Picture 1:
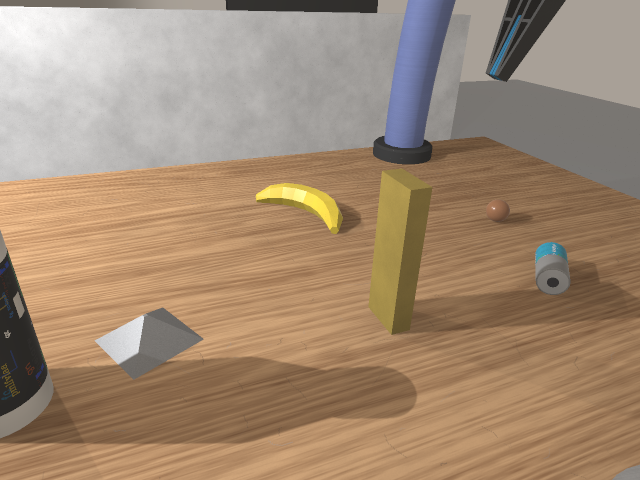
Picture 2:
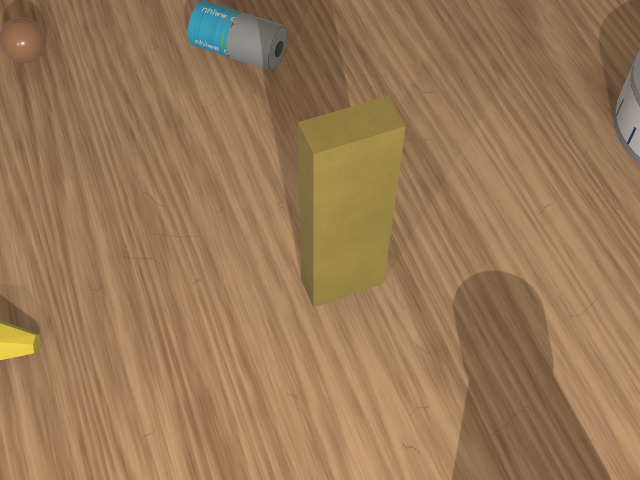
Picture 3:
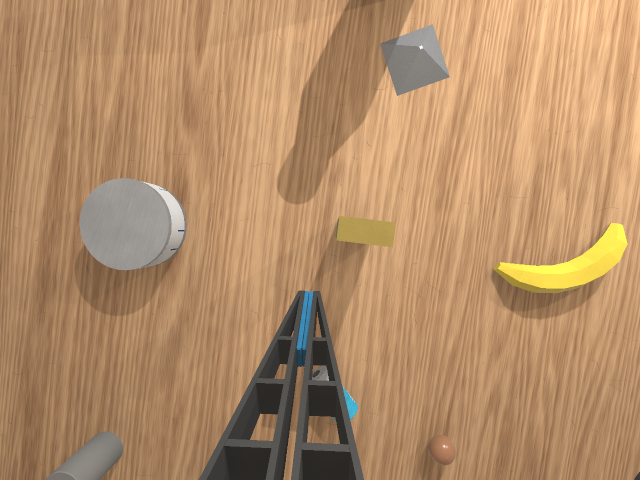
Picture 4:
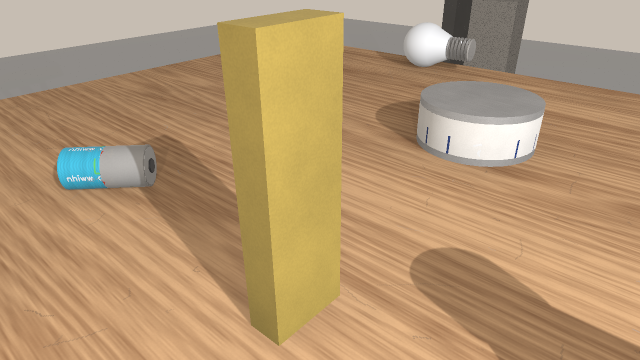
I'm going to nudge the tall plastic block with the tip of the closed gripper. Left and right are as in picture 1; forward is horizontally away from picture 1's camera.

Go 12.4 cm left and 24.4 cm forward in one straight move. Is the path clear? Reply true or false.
true
